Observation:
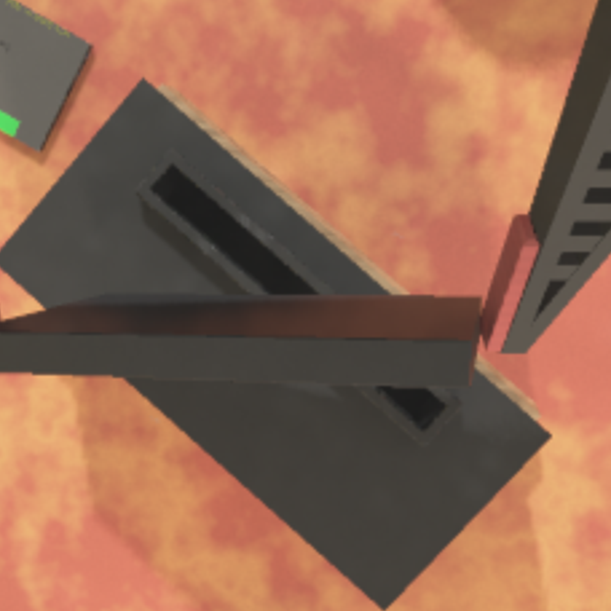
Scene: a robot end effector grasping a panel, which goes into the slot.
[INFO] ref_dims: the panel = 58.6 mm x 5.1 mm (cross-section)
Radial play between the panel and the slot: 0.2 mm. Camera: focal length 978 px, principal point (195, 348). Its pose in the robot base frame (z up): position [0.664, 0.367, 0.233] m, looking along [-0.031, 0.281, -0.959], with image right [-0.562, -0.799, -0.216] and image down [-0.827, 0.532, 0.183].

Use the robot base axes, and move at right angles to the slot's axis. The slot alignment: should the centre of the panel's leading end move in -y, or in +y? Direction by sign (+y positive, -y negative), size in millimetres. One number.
-2.7

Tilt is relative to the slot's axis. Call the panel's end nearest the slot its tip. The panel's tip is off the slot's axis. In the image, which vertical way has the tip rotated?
Up

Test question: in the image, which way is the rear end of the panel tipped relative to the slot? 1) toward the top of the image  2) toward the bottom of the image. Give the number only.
2

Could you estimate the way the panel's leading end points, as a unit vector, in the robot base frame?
[-0.07, -0.06, -1.00]

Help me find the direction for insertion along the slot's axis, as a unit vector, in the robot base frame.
[-0.04, 0.15, -0.99]

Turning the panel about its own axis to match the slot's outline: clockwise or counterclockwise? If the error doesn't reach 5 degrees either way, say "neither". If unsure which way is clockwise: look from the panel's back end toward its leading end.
Clockwise

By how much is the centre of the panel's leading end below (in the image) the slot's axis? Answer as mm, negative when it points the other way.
2.0

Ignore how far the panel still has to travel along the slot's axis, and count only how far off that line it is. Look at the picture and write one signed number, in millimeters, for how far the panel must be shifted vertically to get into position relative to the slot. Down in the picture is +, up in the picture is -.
-2.0 mm

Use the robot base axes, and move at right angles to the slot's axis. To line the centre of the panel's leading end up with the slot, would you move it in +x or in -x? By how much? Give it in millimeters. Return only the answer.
+x, 0.6 mm

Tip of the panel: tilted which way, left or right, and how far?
11° to the right
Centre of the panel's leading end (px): (283, 310)
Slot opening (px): (296, 297)
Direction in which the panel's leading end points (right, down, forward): [0.30, -0.15, 0.94]
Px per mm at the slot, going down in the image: 6.2
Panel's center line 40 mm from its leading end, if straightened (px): (273, 321)
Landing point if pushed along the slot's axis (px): (284, 309)
